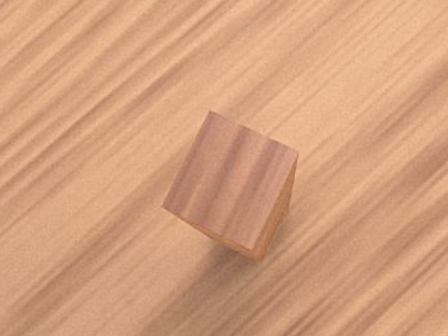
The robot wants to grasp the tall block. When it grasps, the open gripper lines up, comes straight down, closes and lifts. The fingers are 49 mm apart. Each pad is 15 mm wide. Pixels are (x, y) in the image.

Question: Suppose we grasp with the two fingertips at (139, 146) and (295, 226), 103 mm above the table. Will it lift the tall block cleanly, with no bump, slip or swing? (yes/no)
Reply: yes
